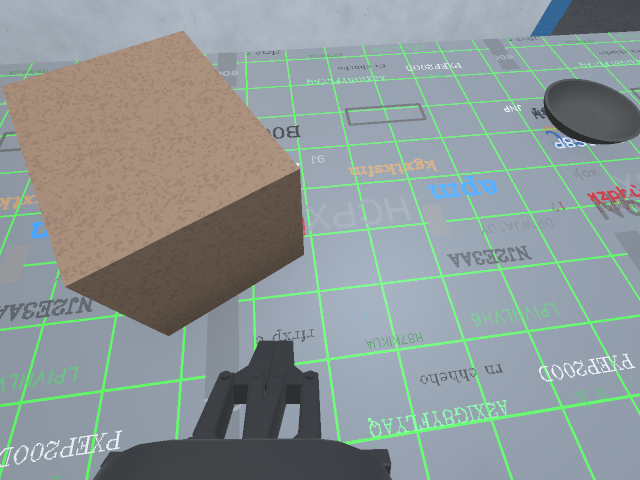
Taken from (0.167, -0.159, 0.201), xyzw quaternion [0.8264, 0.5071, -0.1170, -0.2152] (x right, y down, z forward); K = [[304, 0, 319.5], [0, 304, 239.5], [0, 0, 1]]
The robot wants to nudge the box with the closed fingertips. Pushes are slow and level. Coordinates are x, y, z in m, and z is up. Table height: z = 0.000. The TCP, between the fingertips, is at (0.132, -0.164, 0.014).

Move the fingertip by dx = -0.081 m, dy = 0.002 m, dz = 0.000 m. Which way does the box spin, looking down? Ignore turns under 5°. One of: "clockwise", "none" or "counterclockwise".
counterclockwise
